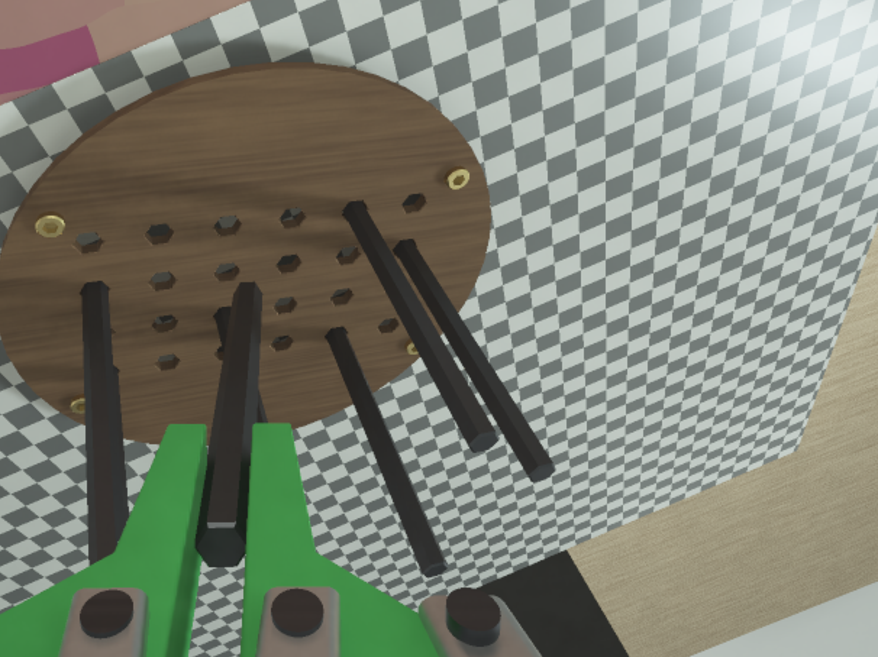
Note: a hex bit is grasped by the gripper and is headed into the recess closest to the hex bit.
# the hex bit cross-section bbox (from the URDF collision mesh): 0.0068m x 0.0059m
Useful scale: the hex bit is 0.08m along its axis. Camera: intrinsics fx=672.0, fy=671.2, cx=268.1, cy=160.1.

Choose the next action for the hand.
Tilt the hex bit's tail end 8 deg right and 27 deg farther from the camera, pivoting on its tip. Then guide it straight in.
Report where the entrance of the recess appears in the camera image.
[227, 226]
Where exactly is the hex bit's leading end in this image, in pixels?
[248, 293]
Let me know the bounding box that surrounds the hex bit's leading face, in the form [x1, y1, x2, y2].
[236, 282, 259, 303]
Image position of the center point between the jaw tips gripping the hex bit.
[230, 468]
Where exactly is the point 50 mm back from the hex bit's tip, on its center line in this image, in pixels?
[236, 408]
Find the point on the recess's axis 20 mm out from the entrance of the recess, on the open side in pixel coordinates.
[243, 279]
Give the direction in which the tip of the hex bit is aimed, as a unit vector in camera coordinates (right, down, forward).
[0.01, -0.17, 0.98]
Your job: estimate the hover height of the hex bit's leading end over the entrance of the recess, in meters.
0.0250 m
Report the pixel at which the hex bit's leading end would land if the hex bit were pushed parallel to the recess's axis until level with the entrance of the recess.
[227, 225]
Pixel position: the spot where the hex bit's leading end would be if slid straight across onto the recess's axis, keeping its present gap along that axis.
[248, 294]
